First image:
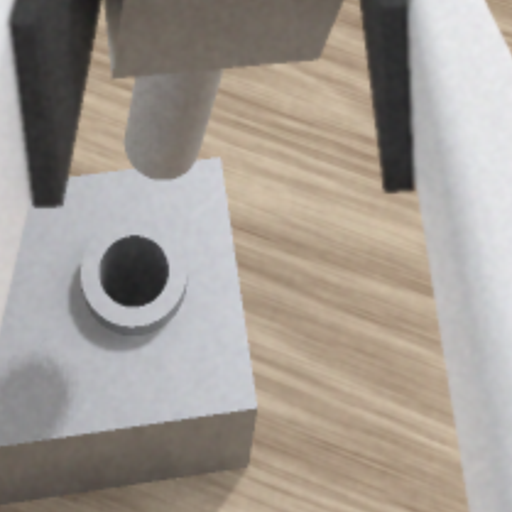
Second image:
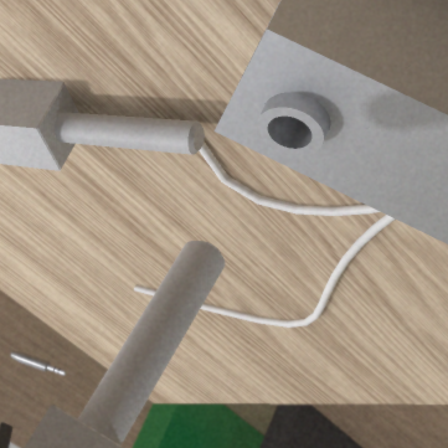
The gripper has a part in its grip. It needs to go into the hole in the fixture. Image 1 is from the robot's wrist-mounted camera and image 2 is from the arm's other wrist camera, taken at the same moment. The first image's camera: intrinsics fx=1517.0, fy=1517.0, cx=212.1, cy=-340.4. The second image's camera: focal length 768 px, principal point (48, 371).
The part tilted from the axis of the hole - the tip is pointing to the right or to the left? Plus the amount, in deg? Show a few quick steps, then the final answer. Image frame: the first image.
Tip at (161, 145)
30 mm back along its center line: (183, 51)
If it were straight, that would be at (159, 37)
The difference has a component of 23.9 px to the right
At about 9.17 px/mm, that's 23.9 / 9.17 = 2.6 mm
Its tail end leans asin(2.6 / 30) = 5° that way, so its tip points to the left
Final answer: 5° left

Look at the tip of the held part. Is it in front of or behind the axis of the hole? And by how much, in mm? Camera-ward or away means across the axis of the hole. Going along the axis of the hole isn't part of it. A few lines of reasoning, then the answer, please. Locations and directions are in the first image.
The first image: tip at (161, 145), hole at (134, 270)
The second image: tip at (206, 252), hole at (289, 132)
Let g be the gap along the axis, d the offset away from the first image's camera, and s the offset to the right in the first image
s ≈ 4.3 mm
In the first image it looks 14.1 mm out along the axis: 0.31 g + 0.95 d - 0.03 s = 14.1
In the second image it looks 27.5 mm out along the axis: 0.78 g + 0.62 d - 0.11 s = 27.5
Solving: g = 32.3 mm, d = 4.4 mm
Final answer: 4.4 mm behind

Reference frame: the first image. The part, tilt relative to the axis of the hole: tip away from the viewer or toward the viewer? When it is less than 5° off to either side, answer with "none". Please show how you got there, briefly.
Tip at (161, 145)
30 mm back along its center line: (183, 51)
If it were straight, that would be at (159, 37)
The difference has a component of 14.4 px toward the viewer
At about 8.52 px/mm, that's 14.4 / 8.52 = 1.7 mm
Its tail end leans asin(1.7 / 30) = 3° that way, so its tip points away from the viewer
Final answer: none

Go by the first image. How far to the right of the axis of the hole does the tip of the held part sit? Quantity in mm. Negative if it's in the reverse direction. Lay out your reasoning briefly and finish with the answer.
Tip at (161, 145), hole at (134, 270)
Gap along the axis ≈ 32.4 mm
Pushed straight in, it lands at (163, 236)
Its miss has a component of 31.1 px to the right
Scale that way ≈ 7.16 px/mm
Offset = 31.1 / 7.16 = 4.3 mm
Final answer: 4.3
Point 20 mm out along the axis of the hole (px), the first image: (130, 219)
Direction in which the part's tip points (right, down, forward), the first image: [-0.11, 0.60, 0.79]
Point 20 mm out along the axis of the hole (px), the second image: (255, 205)
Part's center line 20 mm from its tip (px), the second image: (162, 325)
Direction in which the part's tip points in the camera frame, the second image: [0.51, -0.79, 0.34]
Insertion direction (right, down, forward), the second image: [0.44, -0.85, 0.29]
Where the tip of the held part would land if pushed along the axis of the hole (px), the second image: (263, 134)
